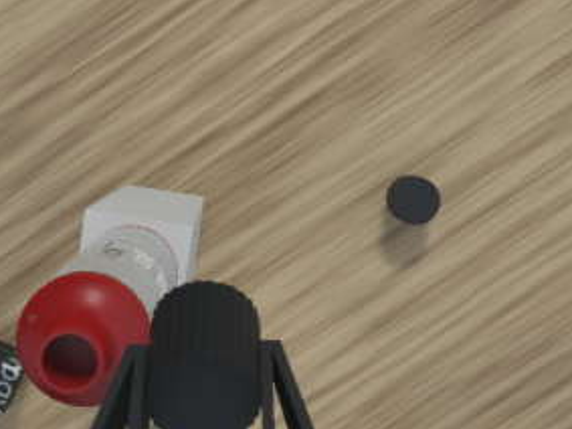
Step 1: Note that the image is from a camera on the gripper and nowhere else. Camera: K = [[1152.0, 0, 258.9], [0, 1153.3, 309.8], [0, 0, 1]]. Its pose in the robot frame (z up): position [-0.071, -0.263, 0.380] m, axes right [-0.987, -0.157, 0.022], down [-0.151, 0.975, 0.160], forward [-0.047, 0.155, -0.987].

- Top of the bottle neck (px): [69, 361]
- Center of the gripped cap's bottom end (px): [205, 323]
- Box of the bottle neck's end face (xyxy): [35, 328, 103, 395]
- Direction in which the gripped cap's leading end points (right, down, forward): [-0.01, -0.61, 0.79]

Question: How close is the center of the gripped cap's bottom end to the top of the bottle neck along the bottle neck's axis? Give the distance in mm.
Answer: Hard to tell from nearly end-on: roughly 0 to 17 mm. A look from the side would settle it.
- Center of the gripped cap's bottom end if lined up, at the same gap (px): [63, 371]
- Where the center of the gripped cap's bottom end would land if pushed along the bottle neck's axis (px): [206, 316]

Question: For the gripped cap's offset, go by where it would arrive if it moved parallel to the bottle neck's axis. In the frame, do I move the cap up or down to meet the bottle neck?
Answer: down

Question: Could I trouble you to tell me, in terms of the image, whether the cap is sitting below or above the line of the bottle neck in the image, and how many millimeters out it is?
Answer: Above, 6.7 mm

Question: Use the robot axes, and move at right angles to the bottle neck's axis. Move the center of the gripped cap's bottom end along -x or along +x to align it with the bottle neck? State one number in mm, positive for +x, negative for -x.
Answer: 18.9

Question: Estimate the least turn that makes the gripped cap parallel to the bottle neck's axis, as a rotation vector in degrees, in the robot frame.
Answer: [28, 4, 0]

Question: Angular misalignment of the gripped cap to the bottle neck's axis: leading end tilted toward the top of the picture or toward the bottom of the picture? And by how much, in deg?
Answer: 29° up

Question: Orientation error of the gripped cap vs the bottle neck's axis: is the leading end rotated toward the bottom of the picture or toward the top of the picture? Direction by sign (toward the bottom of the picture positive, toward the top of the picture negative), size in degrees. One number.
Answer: -29

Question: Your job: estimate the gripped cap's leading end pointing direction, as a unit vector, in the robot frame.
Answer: [0.07, -0.47, -0.88]

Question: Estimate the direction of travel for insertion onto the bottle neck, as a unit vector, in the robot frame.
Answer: [0.00, 0.00, -1.00]
